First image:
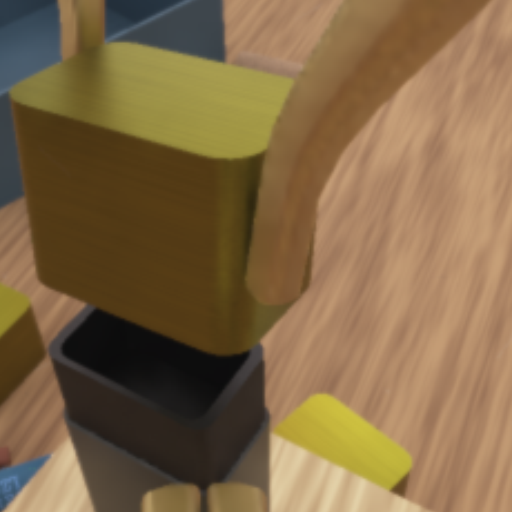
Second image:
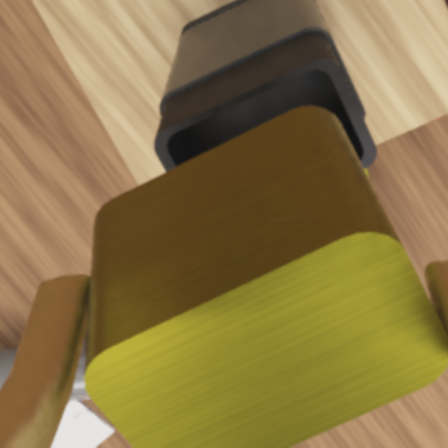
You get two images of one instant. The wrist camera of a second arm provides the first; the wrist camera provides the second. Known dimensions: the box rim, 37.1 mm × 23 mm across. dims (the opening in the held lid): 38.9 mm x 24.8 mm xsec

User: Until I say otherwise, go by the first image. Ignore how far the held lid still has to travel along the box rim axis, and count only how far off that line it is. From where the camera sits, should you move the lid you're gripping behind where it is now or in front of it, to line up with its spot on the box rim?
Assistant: Behind
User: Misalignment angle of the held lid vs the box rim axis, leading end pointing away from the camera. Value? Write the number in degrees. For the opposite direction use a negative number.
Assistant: -10
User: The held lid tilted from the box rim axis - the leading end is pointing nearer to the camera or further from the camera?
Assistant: Nearer
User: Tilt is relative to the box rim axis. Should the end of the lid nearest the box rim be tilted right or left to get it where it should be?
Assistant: right
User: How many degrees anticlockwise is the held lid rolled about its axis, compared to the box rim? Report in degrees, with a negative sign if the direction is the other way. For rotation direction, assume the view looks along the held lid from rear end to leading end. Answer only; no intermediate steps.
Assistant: 1
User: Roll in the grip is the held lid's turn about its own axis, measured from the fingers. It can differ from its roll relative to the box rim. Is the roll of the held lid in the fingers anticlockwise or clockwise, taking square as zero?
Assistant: Anticlockwise
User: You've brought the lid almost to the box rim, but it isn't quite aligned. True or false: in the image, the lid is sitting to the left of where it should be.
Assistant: False
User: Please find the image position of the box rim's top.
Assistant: (154,349)
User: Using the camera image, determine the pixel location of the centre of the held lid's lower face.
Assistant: (172,276)
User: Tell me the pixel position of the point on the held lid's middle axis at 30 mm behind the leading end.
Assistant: (166,106)
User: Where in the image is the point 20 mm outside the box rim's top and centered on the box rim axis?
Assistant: (142,274)
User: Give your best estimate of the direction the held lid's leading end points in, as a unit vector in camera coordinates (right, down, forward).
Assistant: [0.02, 0.79, 0.61]
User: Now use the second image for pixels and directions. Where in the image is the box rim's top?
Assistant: (265,149)
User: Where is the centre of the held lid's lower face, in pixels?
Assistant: (240,219)
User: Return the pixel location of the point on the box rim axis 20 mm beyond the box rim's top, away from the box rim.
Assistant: (269,195)
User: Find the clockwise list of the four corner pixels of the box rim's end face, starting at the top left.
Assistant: (146,137), (333,51), (383,161), (203,239)
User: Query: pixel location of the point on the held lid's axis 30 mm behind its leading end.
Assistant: (270,356)
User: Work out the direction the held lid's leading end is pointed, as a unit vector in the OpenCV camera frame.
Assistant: [-0.13, -0.46, 0.88]
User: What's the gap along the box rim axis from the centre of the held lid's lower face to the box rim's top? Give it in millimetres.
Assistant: 21 mm
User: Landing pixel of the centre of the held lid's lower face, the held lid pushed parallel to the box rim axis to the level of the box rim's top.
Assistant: (240,166)
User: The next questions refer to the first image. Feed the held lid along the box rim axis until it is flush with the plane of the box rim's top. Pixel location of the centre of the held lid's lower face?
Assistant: (182,357)
